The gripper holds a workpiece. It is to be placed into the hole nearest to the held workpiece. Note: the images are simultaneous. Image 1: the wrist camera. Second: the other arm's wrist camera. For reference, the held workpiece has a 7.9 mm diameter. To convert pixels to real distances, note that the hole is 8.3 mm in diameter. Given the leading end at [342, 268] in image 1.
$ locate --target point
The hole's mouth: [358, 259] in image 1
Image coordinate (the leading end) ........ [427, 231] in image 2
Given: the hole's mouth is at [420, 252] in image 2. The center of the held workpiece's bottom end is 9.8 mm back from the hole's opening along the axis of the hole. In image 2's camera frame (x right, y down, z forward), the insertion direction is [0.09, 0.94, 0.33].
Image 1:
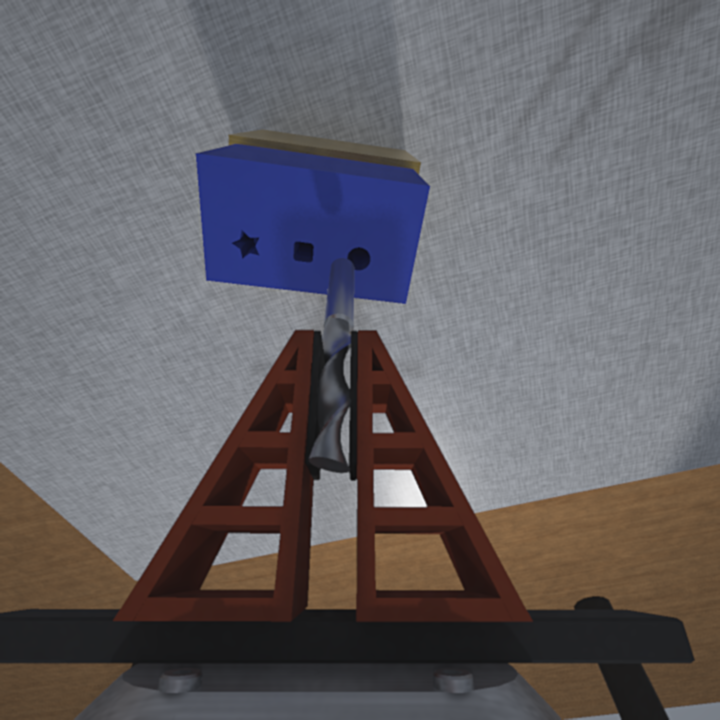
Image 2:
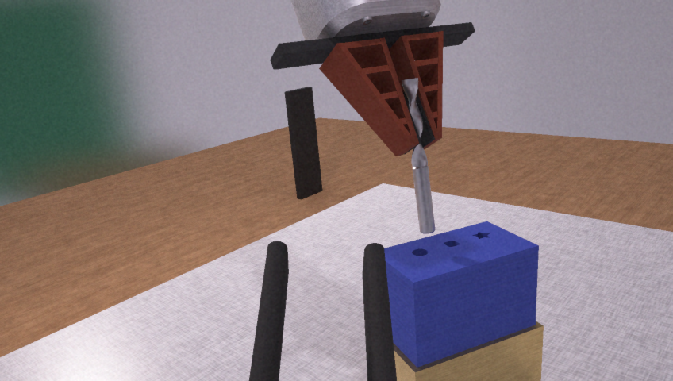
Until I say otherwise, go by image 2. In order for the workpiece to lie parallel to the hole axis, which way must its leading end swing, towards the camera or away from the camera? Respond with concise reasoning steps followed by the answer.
If it were straight, the workpiece would be seen about 67° from end-on
It's seen about 73° from end-on
Its rear end leans 73 - 67 = 6° away from the camera, so its leading end points towards the camera
Answer: Away
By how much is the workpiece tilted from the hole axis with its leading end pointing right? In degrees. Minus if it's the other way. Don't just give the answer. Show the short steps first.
Leading end at [427, 231]
50 mm back along its center line: [416, 134]
If it were straight, that would be at [424, 135]
The difference has a component of 8.2 px left
At about 2.09 px/mm, that's 8.2 / 2.09 = 3.9 mm
Its rear end leans asin(3.9 / 50) = 4° that way, so its leading end points right
Answer: 4
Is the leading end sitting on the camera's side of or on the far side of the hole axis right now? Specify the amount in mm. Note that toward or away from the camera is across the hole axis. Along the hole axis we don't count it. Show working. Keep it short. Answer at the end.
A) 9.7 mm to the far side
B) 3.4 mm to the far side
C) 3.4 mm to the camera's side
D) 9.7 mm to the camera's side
Image 2: leading end at [427, 231], hole at [420, 252]
Image 1: leading end at [342, 268], hole at [358, 259]
Let g be the gap along the axis, d the offset away from image 2's camera, and s the offset to the right in image 2
s ≈ 4.2 mm
In image 2 it looks 10.3 mm out along the axis: 0.91 g + 0.42 d = 10.3
In image 1 it looks -5.4 mm across the axis (right is positive): -0.62 d - 0.78 s = -5.4
Solving: g = 9.7 mm, d = 3.4 mm
Answer: B
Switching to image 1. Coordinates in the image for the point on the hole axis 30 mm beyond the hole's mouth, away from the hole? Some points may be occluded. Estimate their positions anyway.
[358, 292]
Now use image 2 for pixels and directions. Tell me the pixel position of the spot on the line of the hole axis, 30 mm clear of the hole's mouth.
[417, 197]
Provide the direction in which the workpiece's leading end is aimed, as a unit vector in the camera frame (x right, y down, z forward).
[0.15, 0.96, 0.23]
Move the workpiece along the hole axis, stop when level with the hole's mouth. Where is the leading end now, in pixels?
[428, 249]
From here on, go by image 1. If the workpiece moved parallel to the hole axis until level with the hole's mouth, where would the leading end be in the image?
[343, 258]
